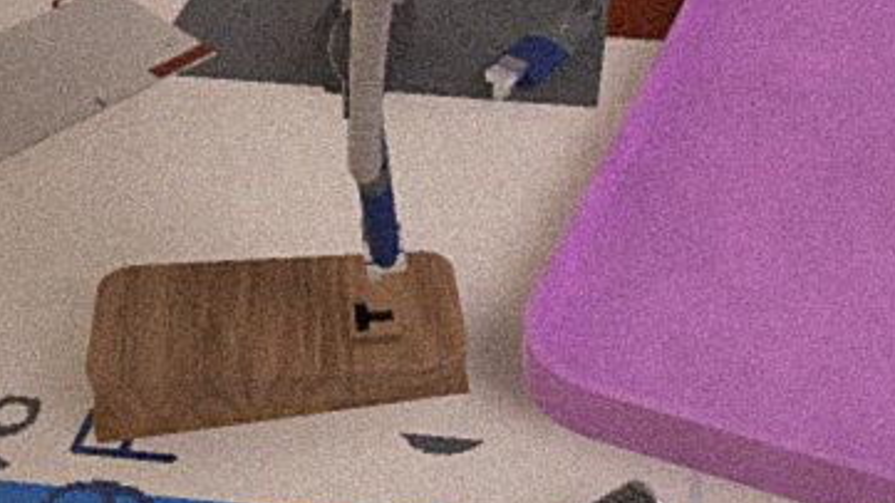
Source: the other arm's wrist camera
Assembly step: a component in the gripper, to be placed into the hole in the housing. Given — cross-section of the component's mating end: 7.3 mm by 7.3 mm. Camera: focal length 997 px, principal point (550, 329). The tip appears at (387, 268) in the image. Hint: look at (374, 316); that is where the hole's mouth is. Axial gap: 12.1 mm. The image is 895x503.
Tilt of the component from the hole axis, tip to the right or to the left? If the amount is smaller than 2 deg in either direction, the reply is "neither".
right
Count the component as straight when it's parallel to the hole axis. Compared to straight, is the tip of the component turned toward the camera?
Yes
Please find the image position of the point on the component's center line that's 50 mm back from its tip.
(353, 34)
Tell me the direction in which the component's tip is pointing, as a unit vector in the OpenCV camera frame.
[-0.01, 0.69, 0.72]
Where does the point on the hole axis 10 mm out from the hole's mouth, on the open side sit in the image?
(373, 281)
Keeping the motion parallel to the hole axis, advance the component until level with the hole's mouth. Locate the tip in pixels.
(387, 311)
